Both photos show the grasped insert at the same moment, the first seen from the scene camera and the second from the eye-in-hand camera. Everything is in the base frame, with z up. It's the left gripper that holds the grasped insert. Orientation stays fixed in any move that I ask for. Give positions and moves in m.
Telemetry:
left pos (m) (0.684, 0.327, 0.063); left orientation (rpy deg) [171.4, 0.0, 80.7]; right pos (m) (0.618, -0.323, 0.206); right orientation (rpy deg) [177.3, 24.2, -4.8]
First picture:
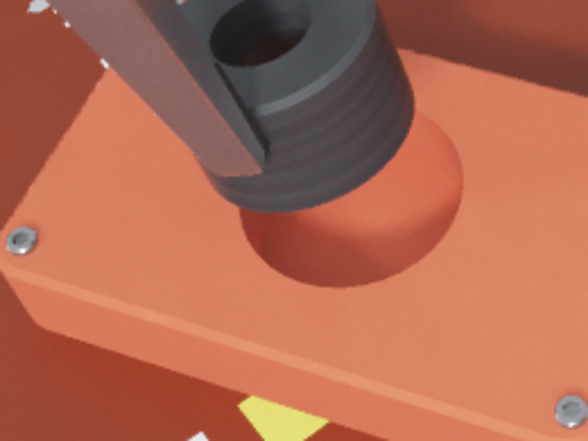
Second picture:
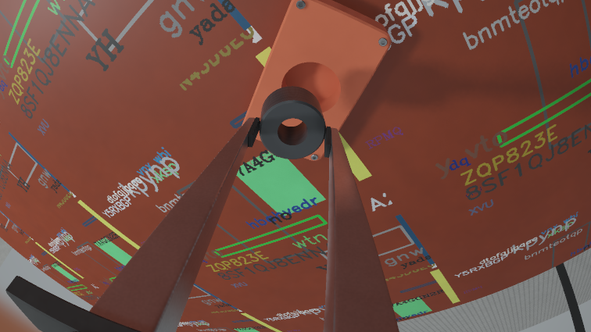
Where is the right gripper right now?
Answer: (0.618, -0.323, 0.206)
